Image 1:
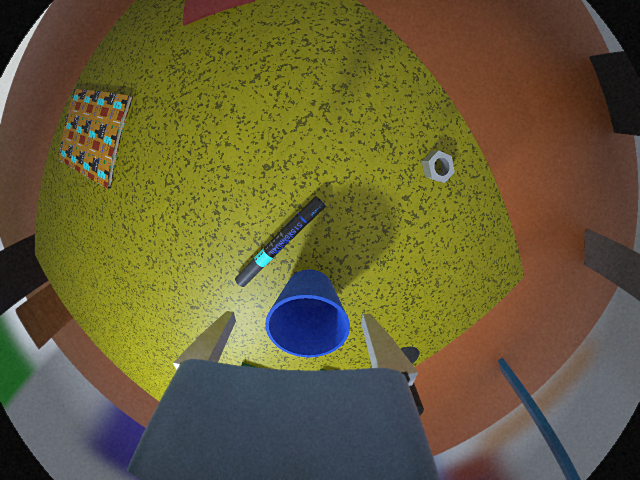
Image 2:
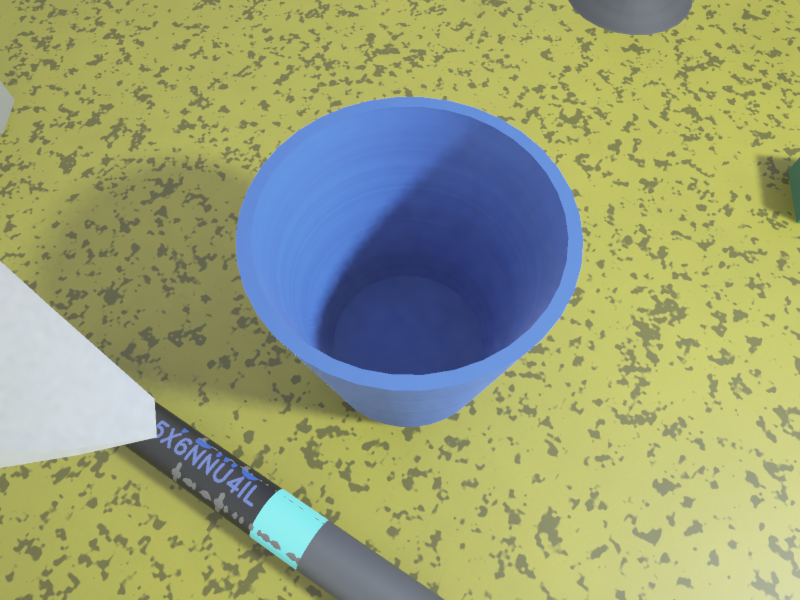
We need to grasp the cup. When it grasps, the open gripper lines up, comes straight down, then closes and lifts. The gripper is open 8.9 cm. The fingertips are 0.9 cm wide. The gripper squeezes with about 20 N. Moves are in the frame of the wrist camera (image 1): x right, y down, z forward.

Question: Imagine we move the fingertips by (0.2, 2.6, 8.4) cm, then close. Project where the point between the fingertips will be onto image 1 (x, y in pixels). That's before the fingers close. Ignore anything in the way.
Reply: (307, 315)

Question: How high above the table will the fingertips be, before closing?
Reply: 5.1 cm

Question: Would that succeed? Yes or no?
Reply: Yes
